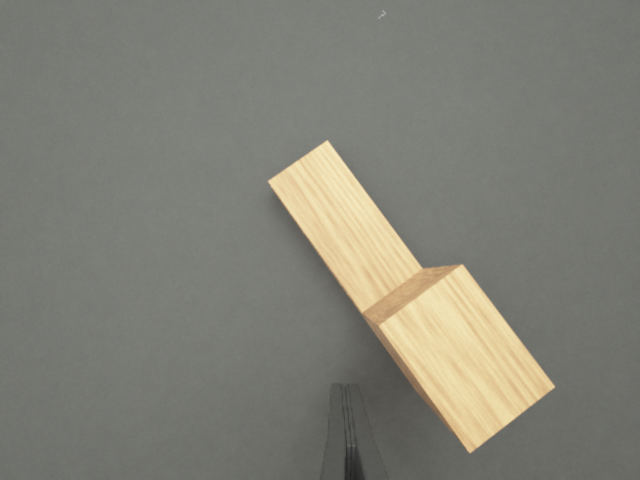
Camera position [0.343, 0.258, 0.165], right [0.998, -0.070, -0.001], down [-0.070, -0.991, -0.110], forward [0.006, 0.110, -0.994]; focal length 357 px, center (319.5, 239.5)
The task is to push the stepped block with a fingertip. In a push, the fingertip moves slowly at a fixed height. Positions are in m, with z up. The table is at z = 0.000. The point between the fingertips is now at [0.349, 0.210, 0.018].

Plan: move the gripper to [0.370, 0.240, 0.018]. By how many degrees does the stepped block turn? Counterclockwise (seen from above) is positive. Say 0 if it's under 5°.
0

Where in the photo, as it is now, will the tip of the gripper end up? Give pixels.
[390, 320]

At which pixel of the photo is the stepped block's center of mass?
[404, 302]
